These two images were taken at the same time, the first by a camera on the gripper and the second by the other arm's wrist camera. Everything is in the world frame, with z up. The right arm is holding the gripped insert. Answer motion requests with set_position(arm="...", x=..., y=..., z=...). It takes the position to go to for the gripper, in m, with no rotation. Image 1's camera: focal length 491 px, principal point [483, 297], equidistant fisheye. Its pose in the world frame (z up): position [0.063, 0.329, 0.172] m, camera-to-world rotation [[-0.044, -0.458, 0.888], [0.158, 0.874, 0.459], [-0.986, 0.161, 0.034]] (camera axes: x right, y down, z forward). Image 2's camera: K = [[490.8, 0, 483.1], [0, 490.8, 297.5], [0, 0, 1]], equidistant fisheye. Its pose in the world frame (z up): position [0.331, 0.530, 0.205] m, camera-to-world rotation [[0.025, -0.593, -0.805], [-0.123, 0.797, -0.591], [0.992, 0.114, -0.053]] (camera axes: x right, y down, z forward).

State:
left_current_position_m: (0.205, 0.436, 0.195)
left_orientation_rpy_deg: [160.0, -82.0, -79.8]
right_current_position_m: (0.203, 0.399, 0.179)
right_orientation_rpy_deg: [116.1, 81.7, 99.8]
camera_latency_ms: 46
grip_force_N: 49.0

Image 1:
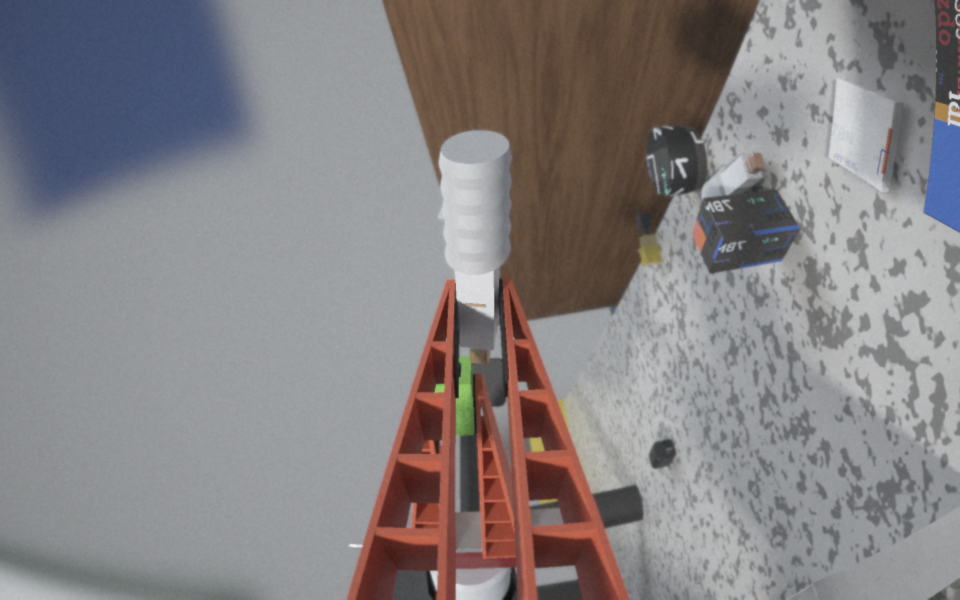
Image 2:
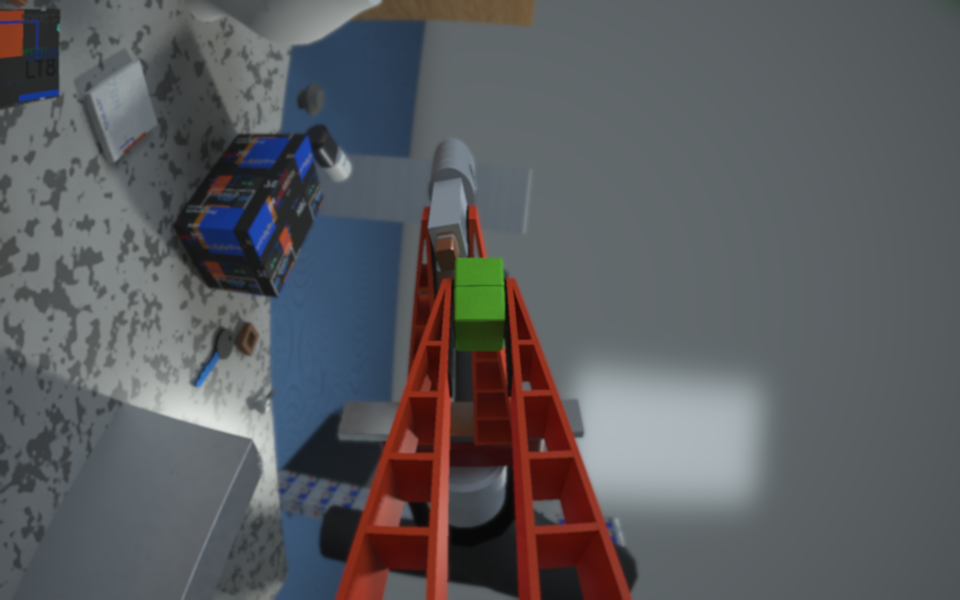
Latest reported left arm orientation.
[160.0, -82.0, -79.8]
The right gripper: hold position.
set_position(arm="right", x=0.203, y=0.399, z=0.179)
